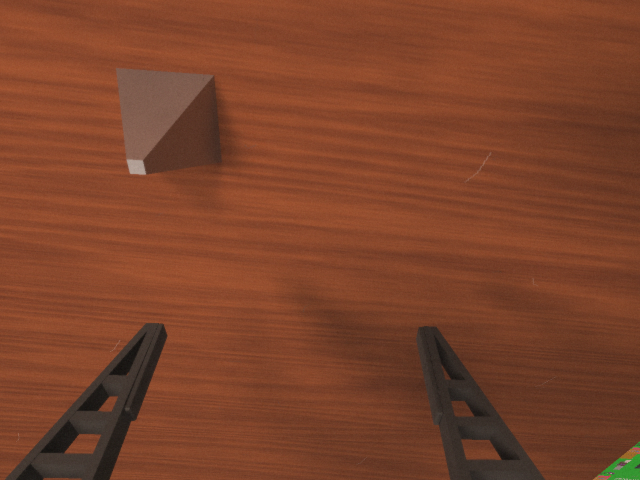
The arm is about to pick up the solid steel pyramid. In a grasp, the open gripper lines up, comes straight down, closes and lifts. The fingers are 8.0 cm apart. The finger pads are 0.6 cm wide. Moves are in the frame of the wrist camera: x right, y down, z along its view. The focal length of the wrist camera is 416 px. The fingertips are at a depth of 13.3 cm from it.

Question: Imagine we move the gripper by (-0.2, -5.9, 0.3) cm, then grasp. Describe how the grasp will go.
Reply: A finger hits the solid steel pyramid on the way in.
